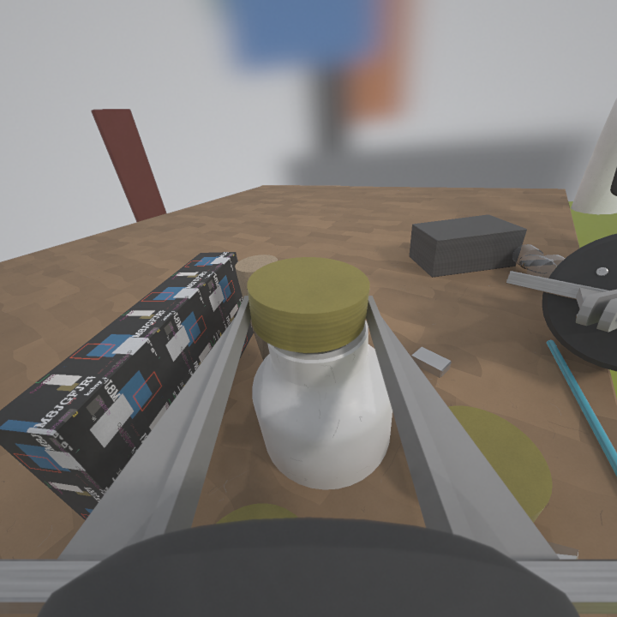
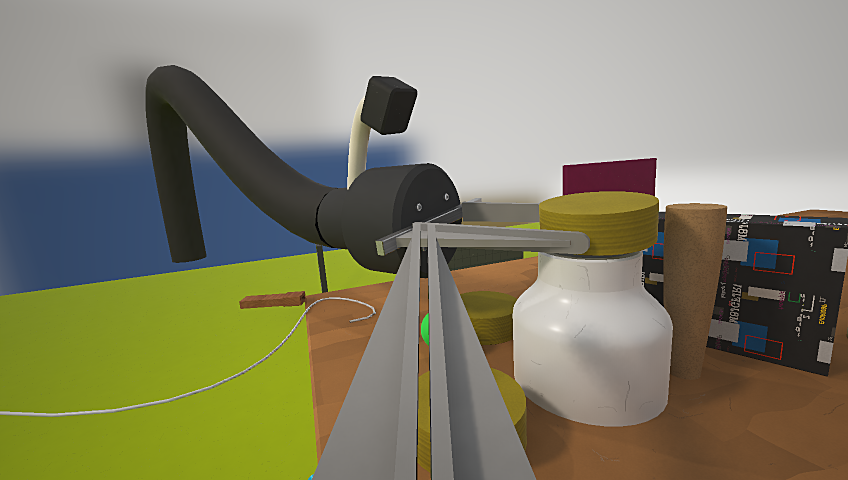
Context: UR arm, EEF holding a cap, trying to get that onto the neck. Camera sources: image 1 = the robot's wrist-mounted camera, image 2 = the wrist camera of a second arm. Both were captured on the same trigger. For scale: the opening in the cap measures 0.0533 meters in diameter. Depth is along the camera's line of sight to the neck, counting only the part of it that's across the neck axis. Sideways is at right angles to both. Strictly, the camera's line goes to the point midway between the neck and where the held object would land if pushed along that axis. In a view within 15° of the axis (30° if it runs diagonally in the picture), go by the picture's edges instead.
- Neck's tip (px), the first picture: (316, 326)
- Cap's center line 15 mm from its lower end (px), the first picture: (308, 290)

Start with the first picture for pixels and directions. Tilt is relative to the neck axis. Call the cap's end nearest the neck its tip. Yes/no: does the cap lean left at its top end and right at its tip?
no

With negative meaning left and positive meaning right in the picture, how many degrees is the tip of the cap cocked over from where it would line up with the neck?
-5°
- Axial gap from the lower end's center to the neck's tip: 5 mm
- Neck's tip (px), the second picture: (587, 248)
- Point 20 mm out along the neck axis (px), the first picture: (313, 292)
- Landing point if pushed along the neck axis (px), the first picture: (309, 323)

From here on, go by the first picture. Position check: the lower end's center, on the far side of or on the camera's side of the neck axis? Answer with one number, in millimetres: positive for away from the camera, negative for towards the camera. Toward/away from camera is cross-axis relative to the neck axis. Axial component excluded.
3
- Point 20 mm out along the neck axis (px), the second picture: (588, 211)
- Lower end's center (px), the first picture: (308, 315)
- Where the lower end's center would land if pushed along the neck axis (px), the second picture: (595, 247)

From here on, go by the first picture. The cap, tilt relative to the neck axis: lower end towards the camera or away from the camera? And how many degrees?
1 degree away
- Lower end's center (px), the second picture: (595, 238)
